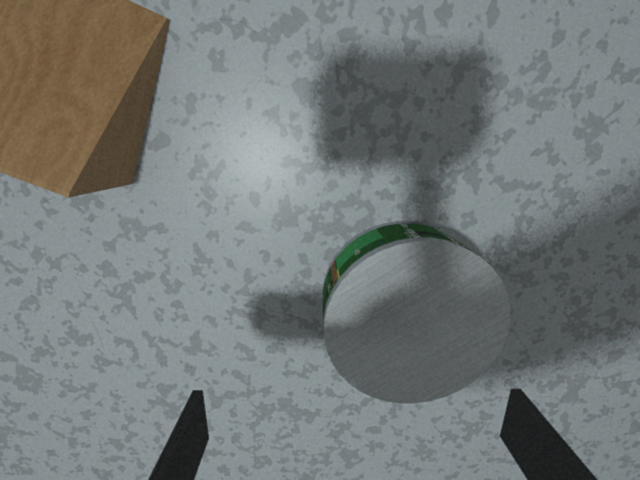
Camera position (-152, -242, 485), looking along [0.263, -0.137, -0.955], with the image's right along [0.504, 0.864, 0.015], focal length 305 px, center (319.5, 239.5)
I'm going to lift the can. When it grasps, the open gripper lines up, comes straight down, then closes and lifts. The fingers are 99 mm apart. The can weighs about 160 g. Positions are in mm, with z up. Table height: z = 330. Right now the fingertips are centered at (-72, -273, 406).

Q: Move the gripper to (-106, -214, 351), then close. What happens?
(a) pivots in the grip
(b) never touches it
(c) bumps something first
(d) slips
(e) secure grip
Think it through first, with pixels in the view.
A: Open fingertips: (310, 203) and (530, 204)
Their height above the table: 21 mm
Way in: clear.
Between the pads: nothing. They close 3 mm to the side of it.
Answer: b
